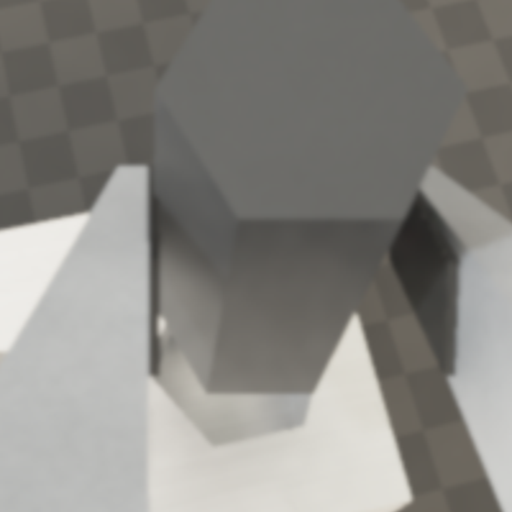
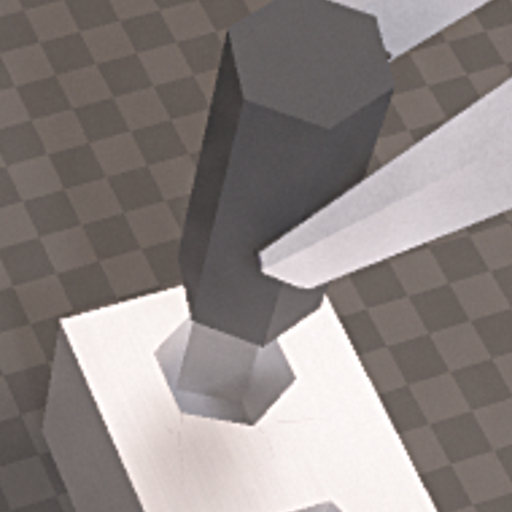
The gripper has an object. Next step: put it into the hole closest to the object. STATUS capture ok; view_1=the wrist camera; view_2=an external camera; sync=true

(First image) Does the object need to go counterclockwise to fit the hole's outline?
Yes
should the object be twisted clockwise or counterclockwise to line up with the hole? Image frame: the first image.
counterclockwise
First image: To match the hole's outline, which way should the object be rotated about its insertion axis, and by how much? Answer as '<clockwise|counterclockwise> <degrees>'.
counterclockwise 12
